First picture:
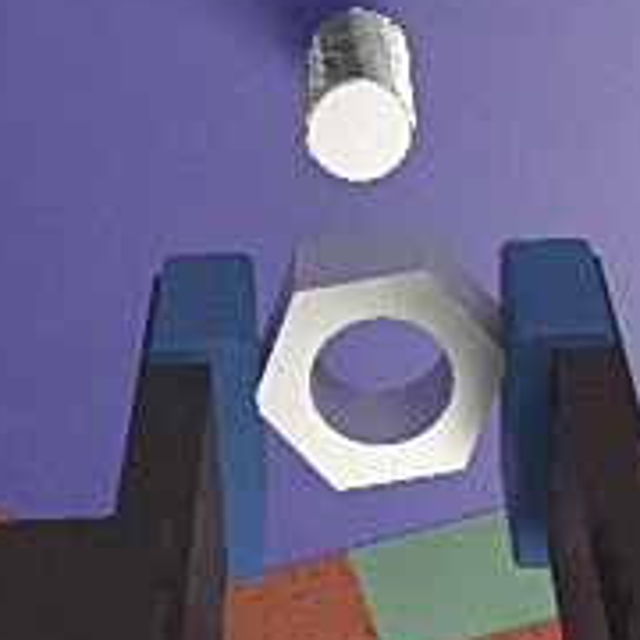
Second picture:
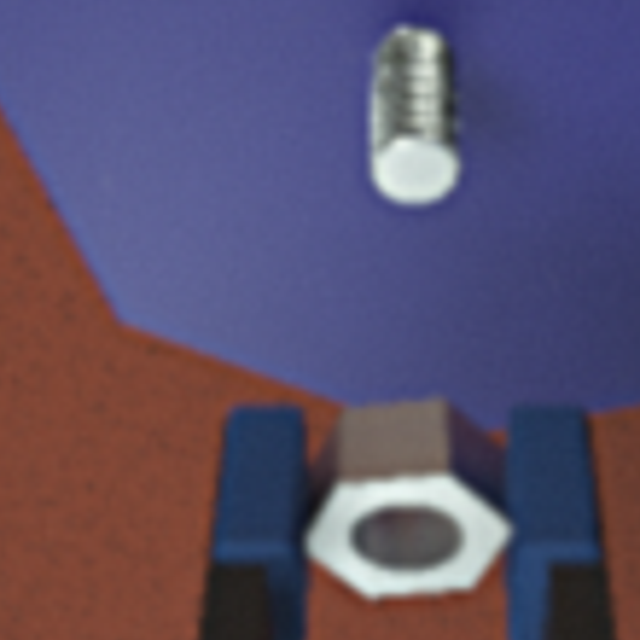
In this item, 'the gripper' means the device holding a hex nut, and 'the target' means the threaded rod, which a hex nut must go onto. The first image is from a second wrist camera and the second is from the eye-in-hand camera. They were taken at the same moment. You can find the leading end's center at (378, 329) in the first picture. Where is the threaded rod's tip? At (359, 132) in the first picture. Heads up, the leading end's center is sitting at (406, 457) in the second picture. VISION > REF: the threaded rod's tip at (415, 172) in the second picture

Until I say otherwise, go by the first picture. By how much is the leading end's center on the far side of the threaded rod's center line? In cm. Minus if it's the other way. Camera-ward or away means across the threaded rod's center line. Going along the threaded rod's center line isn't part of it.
0.1
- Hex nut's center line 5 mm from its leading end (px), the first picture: (380, 360)
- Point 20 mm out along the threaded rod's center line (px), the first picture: (362, 220)
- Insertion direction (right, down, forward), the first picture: [0.00, -0.53, 0.85]
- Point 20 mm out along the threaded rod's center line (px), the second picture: (415, 305)
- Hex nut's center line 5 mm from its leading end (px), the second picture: (406, 503)
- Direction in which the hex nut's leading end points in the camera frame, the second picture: [0.00, -0.59, 0.81]
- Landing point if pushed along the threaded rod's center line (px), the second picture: (406, 168)
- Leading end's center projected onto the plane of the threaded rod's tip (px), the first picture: (369, 137)
